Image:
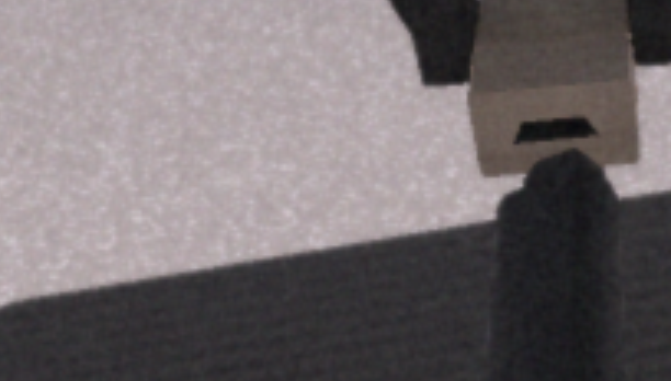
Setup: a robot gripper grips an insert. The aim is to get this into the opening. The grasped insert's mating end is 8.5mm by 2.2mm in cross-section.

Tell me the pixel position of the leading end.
(558, 159)
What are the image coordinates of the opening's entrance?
(554, 129)
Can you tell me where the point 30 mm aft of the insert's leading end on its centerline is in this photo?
(554, 372)
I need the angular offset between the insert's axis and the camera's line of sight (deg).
35°
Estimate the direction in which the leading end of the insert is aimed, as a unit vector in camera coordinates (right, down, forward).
[-0.02, -0.56, 0.83]
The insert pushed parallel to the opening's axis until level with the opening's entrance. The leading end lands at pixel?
(560, 96)
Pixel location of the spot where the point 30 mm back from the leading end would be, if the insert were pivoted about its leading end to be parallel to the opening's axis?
(552, 367)
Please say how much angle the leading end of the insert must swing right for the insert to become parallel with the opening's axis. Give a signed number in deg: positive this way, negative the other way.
0
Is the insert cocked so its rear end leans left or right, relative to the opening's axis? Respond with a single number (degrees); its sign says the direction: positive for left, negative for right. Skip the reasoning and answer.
0
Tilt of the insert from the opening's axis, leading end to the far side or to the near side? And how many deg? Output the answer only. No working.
Near side, 1°
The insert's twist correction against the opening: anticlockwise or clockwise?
The twist correction is clockwise.
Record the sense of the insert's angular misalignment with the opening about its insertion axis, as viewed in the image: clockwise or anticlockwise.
anticlockwise
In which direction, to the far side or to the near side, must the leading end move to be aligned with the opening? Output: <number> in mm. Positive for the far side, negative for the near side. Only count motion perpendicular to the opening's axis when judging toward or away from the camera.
4.1
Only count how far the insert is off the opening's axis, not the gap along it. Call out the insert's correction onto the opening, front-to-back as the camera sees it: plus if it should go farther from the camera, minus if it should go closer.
+4.1 mm
